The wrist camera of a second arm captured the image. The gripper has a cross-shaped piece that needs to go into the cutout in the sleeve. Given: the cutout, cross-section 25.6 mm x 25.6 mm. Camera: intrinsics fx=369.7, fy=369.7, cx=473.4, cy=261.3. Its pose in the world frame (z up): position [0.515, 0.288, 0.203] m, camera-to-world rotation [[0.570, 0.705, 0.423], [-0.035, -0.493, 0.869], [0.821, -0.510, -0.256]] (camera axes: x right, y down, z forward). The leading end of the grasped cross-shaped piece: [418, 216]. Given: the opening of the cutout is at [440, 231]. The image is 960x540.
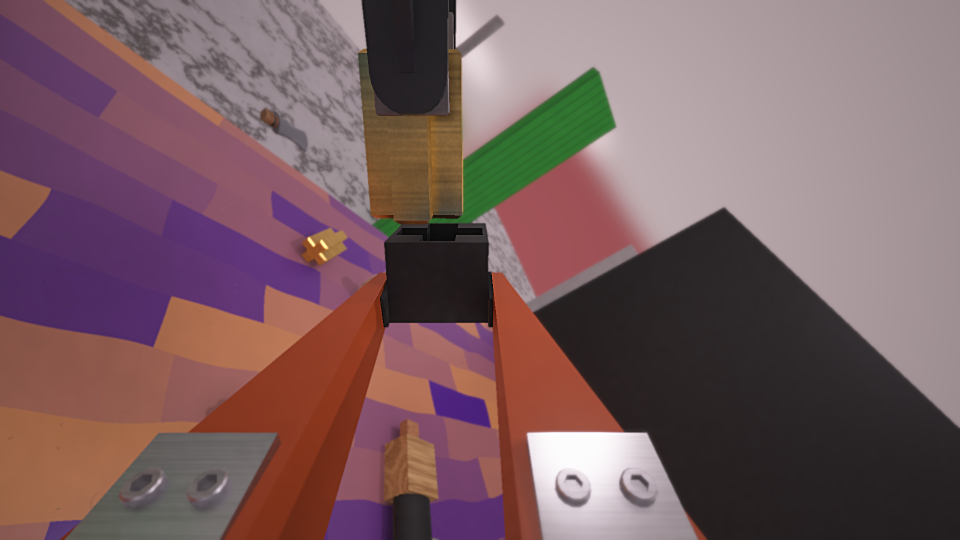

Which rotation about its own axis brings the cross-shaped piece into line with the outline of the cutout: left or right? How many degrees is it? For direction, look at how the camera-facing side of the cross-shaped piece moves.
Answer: 0 degrees

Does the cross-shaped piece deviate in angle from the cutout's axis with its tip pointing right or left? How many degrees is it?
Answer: 0 degrees

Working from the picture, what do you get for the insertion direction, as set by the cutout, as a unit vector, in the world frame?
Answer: [0.80, -0.22, -0.56]

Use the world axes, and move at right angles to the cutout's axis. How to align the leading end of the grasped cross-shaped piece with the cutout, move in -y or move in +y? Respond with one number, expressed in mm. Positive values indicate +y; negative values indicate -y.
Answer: 7

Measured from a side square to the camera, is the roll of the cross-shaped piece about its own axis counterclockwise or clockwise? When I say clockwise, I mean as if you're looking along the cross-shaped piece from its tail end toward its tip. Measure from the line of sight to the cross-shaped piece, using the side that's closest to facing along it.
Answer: Clockwise

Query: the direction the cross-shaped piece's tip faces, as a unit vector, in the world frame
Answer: [0.80, -0.21, -0.57]

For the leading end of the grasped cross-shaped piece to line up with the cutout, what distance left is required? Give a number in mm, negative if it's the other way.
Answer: -6

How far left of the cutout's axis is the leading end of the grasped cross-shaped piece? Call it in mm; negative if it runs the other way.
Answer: 6

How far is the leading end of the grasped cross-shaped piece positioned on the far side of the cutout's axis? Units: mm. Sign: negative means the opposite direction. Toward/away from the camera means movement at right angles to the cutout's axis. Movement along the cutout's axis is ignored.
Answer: -7

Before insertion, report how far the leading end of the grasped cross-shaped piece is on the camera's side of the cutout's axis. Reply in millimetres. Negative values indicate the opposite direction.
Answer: 7

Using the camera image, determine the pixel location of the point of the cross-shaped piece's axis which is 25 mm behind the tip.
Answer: [415, 122]

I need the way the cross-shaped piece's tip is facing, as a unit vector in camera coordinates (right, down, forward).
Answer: [0.00, 0.95, 0.30]

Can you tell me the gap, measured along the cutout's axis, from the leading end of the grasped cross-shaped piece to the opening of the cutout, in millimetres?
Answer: 6 mm

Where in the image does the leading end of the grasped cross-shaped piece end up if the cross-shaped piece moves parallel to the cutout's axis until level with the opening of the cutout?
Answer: [419, 236]

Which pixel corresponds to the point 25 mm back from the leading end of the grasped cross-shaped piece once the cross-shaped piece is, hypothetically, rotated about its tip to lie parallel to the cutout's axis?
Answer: [414, 122]
